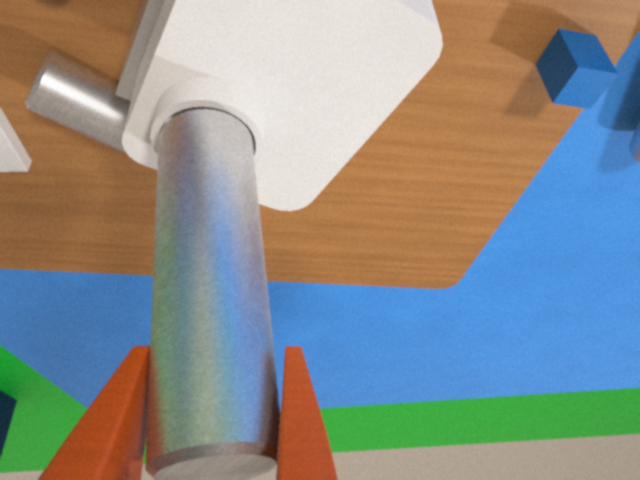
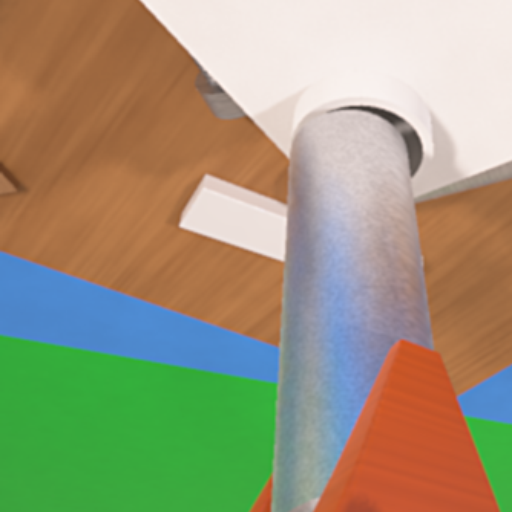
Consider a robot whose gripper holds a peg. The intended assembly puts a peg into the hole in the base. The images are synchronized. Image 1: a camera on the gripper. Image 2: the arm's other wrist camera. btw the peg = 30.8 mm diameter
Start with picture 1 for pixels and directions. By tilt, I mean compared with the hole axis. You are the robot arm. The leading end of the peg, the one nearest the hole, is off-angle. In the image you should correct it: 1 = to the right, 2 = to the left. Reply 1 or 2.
1
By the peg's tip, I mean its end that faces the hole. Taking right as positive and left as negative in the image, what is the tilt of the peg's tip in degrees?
-5.7°
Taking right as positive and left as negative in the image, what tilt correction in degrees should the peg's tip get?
5.7°
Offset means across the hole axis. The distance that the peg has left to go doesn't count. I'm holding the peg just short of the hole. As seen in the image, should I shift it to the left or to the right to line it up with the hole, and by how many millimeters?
To the right, 0.8 mm
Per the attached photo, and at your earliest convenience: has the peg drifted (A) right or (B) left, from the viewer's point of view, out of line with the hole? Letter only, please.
B
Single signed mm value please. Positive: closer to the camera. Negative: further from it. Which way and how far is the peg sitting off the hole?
4.1
